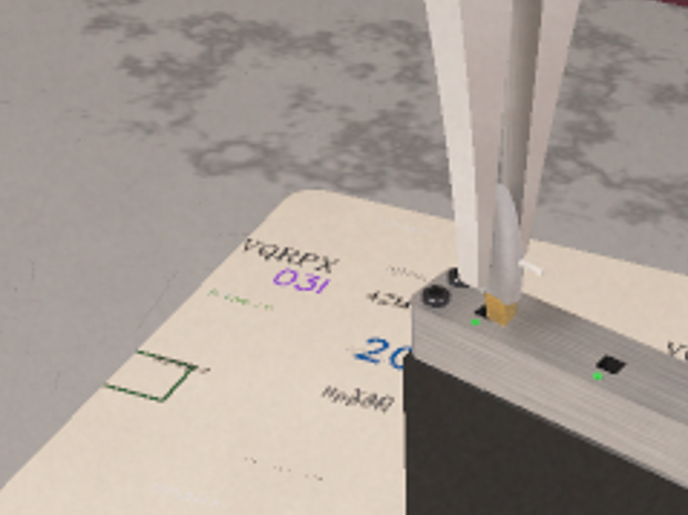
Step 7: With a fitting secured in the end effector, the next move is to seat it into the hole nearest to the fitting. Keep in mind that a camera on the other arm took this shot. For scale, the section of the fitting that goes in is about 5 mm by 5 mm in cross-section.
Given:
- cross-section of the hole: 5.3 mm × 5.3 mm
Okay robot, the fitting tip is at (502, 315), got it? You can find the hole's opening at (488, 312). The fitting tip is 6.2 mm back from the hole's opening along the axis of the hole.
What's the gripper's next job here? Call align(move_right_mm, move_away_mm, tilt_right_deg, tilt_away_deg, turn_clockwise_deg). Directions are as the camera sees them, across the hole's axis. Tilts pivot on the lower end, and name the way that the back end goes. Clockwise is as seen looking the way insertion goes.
align(-3.1, 10.2, 7, 10, -4)

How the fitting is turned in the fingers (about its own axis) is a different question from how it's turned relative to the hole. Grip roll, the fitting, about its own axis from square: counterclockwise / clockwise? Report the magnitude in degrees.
Unclear from this view: probably between 29° clockwise and 24° counterclockwise. I'd look again from closer, or from another side.
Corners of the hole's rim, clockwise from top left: (472, 313), (486, 302), (504, 310), (491, 321)
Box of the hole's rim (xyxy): [472, 302, 504, 321]
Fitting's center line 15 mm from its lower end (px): (496, 265)
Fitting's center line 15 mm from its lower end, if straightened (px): (504, 257)
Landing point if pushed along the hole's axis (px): (501, 338)
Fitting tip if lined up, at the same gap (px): (489, 289)
